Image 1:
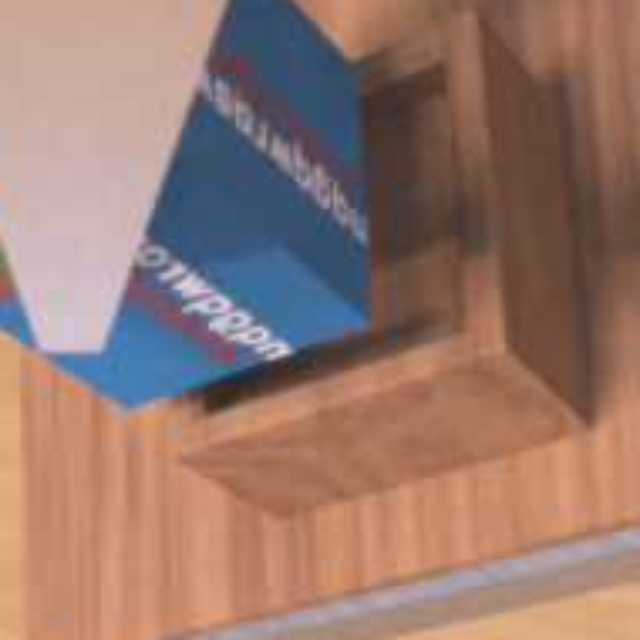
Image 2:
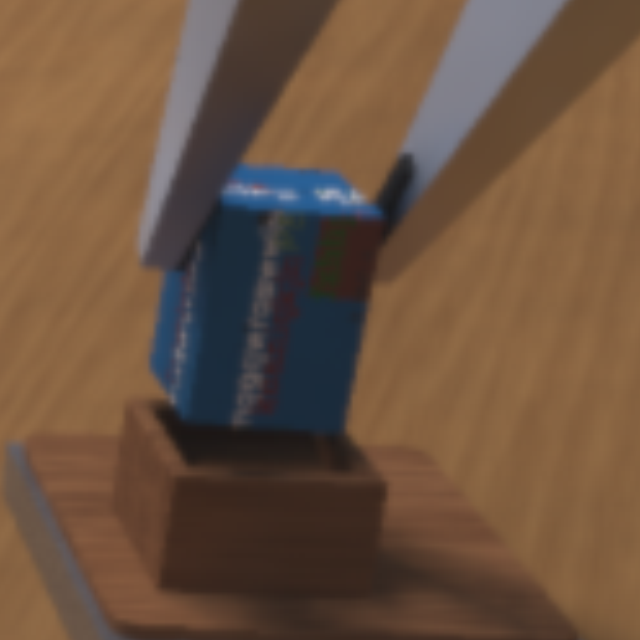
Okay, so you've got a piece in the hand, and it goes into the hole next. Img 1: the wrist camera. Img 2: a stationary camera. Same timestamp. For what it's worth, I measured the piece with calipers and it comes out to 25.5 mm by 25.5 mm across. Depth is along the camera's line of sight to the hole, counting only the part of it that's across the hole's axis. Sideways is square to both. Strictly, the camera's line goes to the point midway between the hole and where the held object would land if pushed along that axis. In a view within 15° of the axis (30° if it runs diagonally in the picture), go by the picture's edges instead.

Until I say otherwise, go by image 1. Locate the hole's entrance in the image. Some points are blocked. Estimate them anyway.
[316, 237]
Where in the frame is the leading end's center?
[241, 245]
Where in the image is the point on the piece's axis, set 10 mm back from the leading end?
[179, 193]
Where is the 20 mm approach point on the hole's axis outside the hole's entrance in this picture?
[197, 133]
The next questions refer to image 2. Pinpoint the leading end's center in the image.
[244, 400]
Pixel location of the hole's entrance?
[253, 437]
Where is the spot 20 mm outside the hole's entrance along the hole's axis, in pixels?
[271, 320]
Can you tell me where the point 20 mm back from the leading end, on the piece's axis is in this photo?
[264, 283]
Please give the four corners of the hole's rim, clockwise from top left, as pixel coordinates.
[152, 404], [312, 411], [359, 472], [191, 465]
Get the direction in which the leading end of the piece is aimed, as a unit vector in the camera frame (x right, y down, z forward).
[-0.08, 0.94, 0.33]
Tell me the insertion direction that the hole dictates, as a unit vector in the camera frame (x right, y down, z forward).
[-0.06, 0.94, 0.35]
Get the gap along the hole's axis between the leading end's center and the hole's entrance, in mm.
4.2
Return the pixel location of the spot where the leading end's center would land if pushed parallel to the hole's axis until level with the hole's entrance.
[240, 424]
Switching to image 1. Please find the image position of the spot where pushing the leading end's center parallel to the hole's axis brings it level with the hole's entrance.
[264, 264]
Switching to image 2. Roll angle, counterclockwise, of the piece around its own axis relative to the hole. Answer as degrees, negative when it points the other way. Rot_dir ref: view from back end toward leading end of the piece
0
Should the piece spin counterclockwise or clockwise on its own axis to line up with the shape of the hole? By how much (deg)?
0°
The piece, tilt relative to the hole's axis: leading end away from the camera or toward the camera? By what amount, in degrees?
1° toward
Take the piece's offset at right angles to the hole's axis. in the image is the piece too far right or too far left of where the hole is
too far left
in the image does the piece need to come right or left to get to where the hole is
right
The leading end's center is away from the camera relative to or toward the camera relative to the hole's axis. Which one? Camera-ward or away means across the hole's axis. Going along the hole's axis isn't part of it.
Away
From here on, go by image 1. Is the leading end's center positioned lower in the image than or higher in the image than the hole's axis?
Lower
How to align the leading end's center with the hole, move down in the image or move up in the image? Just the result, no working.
Up
